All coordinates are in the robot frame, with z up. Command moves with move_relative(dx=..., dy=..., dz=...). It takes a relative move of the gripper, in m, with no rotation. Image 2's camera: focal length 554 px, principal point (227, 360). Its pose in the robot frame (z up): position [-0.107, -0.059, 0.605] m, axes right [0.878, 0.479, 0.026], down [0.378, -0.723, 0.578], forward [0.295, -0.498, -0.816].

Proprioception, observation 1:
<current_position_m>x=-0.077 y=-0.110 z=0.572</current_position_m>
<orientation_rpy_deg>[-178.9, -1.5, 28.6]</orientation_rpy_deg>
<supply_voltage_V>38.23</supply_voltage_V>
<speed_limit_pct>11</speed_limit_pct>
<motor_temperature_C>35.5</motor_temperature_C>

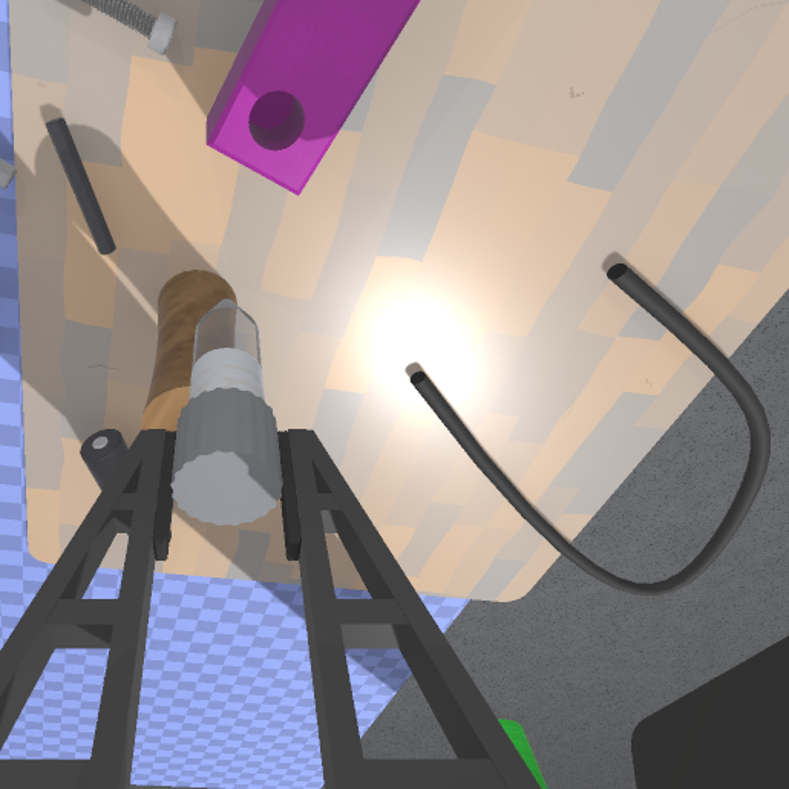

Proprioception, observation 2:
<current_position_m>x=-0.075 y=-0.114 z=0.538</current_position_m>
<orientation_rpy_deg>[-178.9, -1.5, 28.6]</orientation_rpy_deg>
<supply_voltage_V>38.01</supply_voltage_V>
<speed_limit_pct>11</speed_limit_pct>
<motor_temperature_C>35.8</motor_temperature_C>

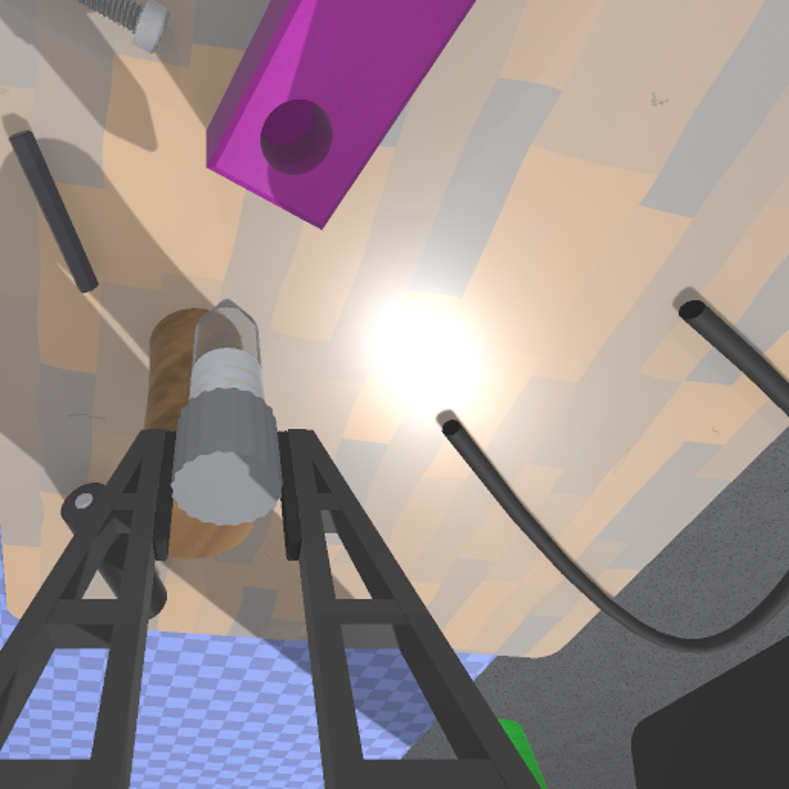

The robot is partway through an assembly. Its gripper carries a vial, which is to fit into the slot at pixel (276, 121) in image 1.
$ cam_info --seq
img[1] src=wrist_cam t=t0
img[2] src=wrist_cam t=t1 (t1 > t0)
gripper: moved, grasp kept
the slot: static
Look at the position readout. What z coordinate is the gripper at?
0.538
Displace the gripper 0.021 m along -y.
move_relative(dx=0.000, dy=-0.021, dz=0.000)
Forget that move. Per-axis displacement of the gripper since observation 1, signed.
x=0.002 y=-0.004 z=-0.034
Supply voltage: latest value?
38.01 V
